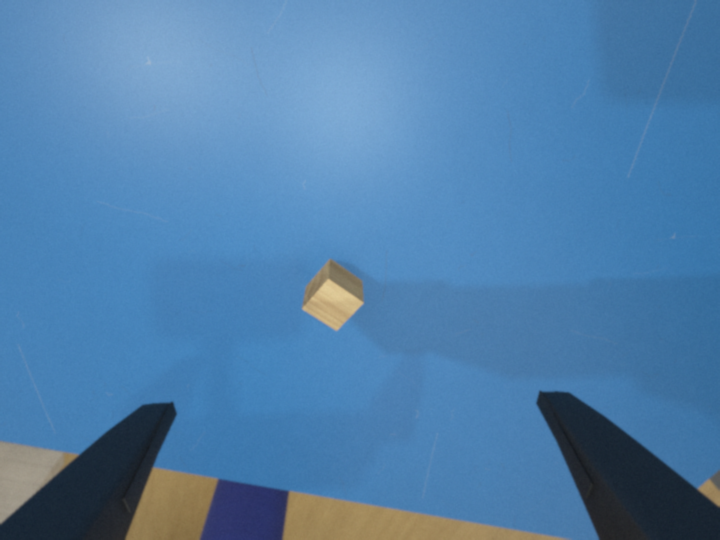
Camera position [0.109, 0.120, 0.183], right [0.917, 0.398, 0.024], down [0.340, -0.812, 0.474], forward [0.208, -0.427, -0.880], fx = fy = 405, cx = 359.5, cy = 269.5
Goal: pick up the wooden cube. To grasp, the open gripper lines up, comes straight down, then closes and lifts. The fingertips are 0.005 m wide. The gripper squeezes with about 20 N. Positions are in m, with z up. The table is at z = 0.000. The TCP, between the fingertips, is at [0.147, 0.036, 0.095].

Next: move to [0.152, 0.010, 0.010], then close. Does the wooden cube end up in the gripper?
No.

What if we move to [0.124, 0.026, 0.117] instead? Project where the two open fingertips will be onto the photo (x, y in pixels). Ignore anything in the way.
[40, 478] and [474, 464]

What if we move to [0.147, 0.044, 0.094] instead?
[182, 386] and [551, 376]

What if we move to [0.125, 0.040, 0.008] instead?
[200, 245] and [428, 239]

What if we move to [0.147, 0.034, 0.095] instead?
[174, 411] and [534, 400]
